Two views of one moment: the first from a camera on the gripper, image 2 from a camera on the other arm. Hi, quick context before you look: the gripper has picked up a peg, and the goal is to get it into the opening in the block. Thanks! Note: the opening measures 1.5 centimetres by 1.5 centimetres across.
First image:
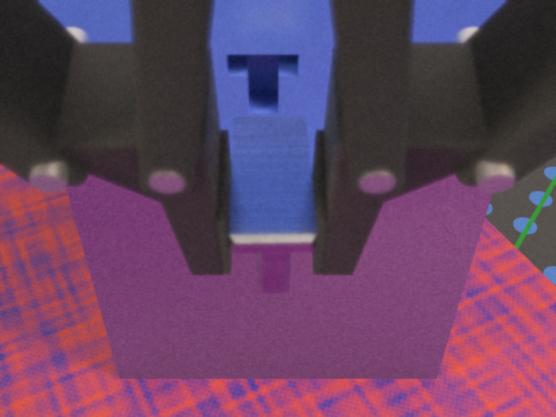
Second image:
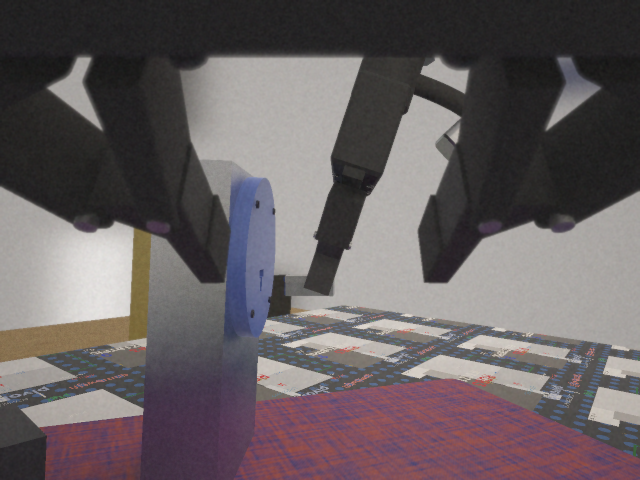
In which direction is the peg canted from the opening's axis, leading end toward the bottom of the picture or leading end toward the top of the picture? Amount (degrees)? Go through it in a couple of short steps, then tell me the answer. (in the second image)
Leading end at [284, 285]
30 mm back along its center line: [328, 285]
If it were straight, that would be at [328, 287]
The difference has a component of 2.1 px toward the top of the picture
At about 1.46 px/mm, that's 2.1 / 1.46 = 1.4 mm
Its tail end leans asin(1.4 / 30) = 3° that way, so its leading end points toward the bottom of the picture
=> Down, 3 deg
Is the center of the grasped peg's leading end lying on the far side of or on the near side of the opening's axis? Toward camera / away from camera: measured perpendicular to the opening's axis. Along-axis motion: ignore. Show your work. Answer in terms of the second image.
The second image: leading end at [284, 285], opening at [261, 280]
The first image: leading end at [269, 142], opening at [263, 85]
Let g be the gap along the axis, d the offset away from the second image's camera, and s the offset downward in the second image
s ≈ 2.4 mm
In the second image it looks 16.2 mm out along the axis: 0.98 g + 0.18 d = 16.2
In the first image it looks 1.5 mm across the axis (right is positive): 1.0 d - 0.08 s = 1.5
Solving: g = 16.2 mm, d = 1.7 mm
=> Far side
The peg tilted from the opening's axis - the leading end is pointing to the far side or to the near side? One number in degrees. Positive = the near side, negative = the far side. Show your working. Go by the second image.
If it were straight, the peg would be seen about 83° from end-on
It's seen about 84° from end-on
Its tail end leans 84 - 83 = 1° to the far side, so its leading end points to the near side
=> +1
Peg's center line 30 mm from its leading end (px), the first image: [272, 250]
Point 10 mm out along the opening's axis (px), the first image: [262, 113]
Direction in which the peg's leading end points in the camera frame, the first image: [-0.02, -0.67, 0.74]
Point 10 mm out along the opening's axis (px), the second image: [275, 281]
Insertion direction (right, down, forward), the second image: [-1.00, -0.05, 0.04]
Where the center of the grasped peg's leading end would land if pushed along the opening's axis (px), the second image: [261, 284]
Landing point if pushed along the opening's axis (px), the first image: [269, 95]
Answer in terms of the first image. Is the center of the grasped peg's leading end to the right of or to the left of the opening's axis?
Right
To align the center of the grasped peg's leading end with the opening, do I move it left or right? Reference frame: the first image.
Left
